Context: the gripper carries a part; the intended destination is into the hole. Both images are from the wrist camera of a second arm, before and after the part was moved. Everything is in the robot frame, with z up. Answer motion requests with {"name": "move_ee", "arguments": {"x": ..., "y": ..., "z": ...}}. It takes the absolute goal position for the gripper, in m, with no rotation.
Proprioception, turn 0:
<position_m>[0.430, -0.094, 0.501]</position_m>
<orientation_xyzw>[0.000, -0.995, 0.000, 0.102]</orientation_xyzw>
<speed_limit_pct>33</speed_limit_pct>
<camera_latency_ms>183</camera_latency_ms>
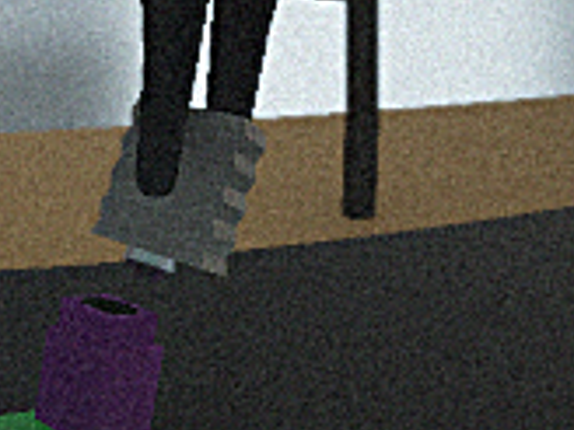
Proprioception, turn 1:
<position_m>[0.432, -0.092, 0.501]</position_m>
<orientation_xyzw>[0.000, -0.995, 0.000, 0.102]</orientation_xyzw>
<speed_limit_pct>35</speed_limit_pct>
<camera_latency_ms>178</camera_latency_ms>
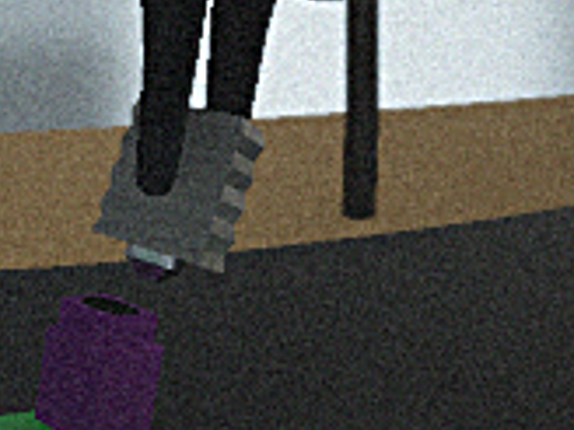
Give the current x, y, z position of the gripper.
[0.432, -0.092, 0.501]
